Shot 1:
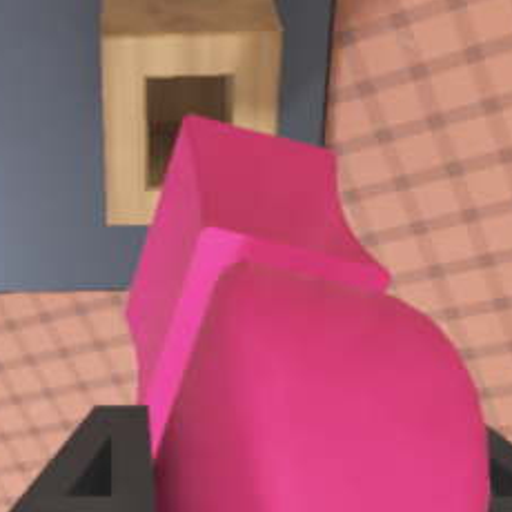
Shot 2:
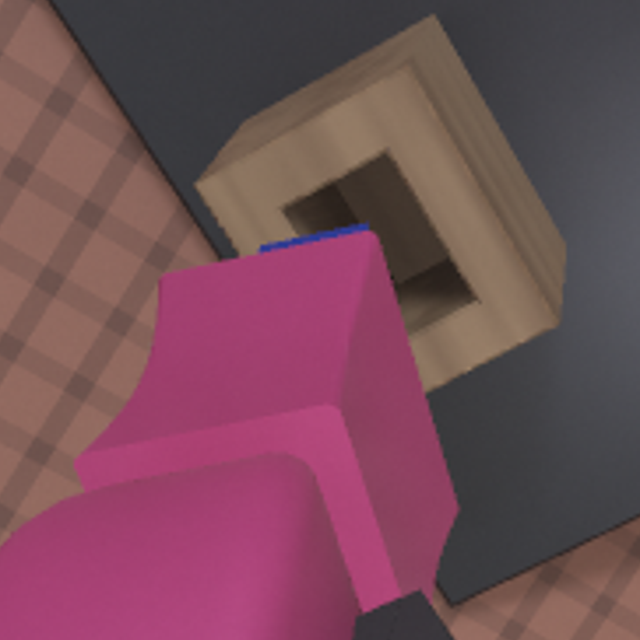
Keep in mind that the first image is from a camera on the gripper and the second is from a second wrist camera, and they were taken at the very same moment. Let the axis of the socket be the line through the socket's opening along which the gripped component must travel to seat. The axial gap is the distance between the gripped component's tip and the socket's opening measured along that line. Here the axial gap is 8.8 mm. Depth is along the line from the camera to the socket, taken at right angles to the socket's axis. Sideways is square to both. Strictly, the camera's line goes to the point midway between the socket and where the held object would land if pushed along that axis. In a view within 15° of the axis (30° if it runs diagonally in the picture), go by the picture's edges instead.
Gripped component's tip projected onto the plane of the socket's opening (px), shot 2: [353, 262]

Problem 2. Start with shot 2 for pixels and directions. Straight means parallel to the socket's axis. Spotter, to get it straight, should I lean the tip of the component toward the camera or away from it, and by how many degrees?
Away from the camera, 4°
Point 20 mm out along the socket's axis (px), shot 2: [352, 326]
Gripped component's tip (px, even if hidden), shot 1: [212, 167]
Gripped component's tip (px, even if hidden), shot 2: [341, 291]
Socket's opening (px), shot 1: [190, 134]
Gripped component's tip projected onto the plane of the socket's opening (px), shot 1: [208, 138]

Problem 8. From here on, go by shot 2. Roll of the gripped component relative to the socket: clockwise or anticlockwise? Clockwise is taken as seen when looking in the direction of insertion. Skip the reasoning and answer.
Clockwise

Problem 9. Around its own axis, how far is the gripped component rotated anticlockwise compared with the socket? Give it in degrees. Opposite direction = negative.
-16
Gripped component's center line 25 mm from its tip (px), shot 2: [311, 413]
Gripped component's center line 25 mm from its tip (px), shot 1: [228, 246]

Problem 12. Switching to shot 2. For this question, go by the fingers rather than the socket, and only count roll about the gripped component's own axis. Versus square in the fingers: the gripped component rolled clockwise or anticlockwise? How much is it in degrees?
15 degrees clockwise
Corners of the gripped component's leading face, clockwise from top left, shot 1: [197, 122], [250, 136], [225, 209], [174, 197]
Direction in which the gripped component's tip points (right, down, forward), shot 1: [0.00, -0.49, 0.87]
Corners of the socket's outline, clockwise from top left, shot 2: [280, 211], [386, 153], [476, 302], [372, 356]
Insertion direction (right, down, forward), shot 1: [0.01, -0.57, 0.82]
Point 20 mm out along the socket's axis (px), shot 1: [198, 202]

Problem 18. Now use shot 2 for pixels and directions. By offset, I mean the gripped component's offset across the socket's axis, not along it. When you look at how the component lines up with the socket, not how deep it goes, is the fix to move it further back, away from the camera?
No

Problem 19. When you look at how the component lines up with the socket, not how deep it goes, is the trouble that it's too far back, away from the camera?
Yes

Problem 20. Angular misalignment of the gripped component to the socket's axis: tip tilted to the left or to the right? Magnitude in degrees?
4 degrees left
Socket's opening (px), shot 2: [379, 257]
